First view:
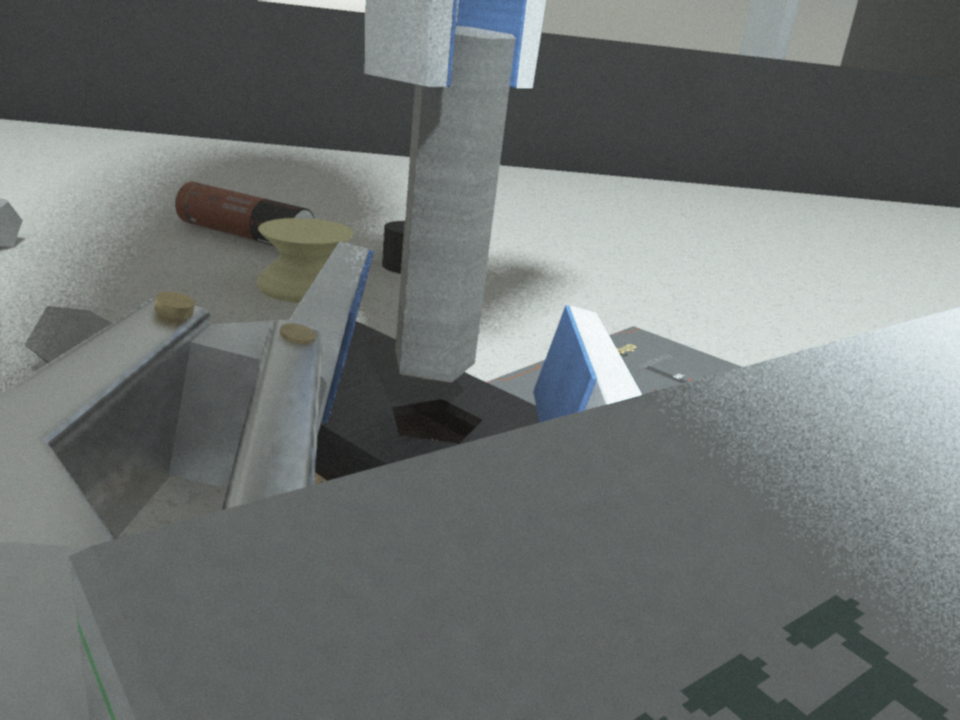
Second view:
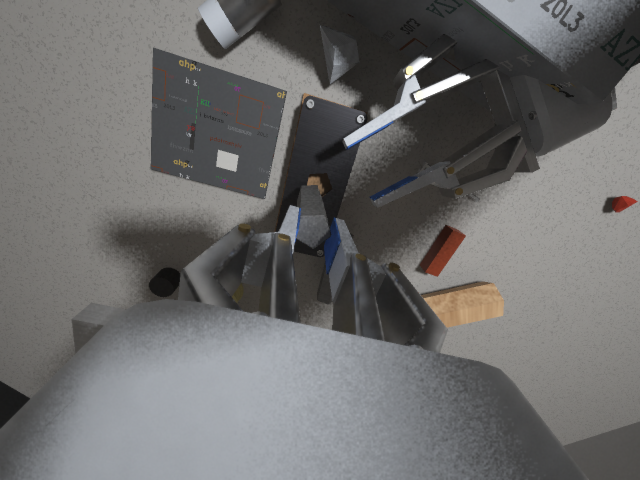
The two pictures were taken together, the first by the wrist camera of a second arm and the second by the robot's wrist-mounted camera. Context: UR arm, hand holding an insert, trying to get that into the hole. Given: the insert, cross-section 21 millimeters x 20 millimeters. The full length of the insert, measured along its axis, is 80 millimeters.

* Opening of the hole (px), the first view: [435, 420]
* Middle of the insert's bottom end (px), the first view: [432, 365]
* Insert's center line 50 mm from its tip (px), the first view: [451, 169]
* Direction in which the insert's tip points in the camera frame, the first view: [-0.11, 0.90, 0.43]
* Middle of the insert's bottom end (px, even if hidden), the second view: [309, 195]
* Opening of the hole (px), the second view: [318, 185]
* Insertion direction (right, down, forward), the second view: [-0.03, -0.42, 0.91]
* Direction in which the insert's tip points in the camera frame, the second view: [-0.06, -0.40, 0.92]
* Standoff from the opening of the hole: 11 mm
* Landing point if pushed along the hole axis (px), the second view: [309, 192]
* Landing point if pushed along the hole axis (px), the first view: [428, 401]
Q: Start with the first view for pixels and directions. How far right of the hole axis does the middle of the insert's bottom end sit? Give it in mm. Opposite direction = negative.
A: -2
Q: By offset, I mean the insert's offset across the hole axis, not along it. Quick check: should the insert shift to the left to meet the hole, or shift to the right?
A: It should shift to the right.
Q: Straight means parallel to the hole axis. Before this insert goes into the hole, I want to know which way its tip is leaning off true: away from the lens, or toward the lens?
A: Away from the lens
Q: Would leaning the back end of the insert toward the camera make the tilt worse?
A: Yes
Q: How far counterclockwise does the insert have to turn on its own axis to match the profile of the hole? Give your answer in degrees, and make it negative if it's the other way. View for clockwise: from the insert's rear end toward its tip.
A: 2
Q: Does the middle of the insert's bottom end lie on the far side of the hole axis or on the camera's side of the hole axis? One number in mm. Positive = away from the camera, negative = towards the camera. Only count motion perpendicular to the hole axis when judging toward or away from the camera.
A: 10
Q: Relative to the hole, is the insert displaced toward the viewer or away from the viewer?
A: Away from the viewer
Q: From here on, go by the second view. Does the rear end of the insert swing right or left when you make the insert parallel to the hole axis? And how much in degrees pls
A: Left, 1 degree
